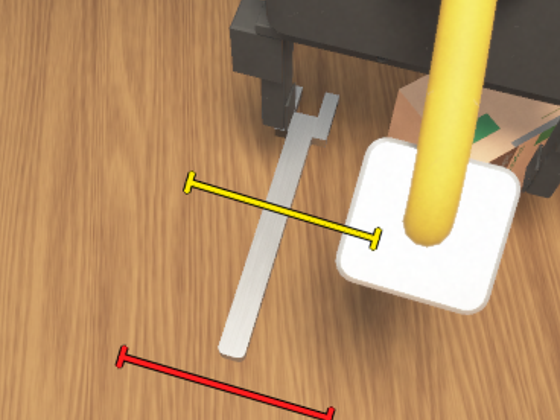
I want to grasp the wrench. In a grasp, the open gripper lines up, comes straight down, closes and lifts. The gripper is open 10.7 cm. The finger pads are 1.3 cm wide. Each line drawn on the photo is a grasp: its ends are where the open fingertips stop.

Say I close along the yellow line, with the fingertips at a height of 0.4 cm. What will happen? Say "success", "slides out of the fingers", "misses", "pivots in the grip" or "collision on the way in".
success
